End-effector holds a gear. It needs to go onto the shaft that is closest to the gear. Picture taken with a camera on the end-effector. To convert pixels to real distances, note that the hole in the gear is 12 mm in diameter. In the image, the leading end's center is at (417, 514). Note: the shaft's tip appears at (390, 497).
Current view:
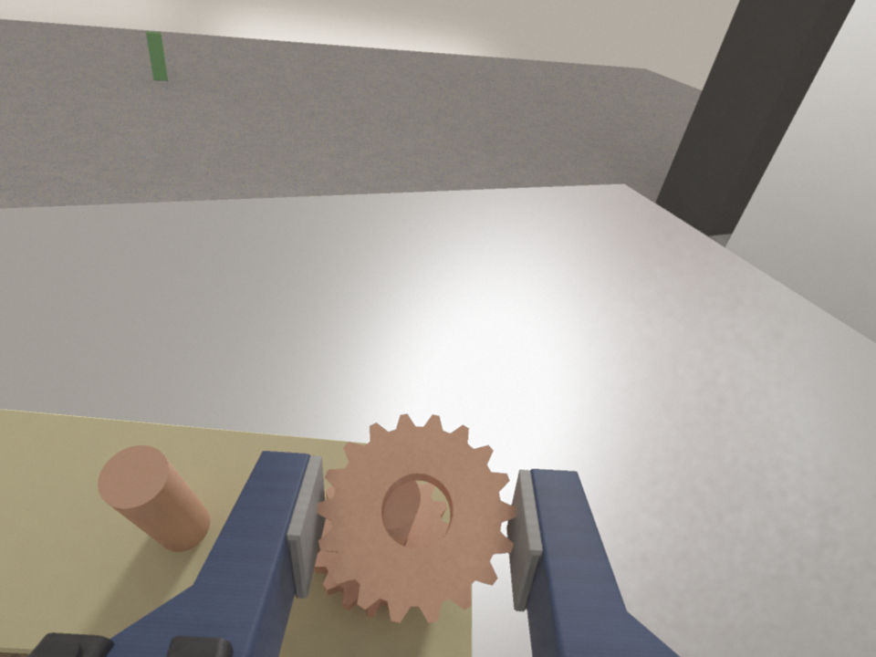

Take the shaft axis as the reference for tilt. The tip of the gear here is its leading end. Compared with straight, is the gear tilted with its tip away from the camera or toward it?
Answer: It's tilted with its tip away from the camera.
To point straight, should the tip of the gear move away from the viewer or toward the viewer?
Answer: toward
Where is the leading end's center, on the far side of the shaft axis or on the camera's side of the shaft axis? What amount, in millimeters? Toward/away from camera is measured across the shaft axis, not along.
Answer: Camera's side, 2.6 mm
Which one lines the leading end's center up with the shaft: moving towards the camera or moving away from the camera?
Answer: Away
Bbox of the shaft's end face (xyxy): [358, 467, 420, 529]
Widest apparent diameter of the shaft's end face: 62 px
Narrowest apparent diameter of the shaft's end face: 61 px
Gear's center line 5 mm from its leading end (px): (417, 512)
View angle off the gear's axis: 4.9°
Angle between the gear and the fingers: 57.5°
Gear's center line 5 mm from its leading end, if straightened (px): (420, 506)
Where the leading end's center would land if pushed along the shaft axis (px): (415, 519)
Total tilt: 11.3°
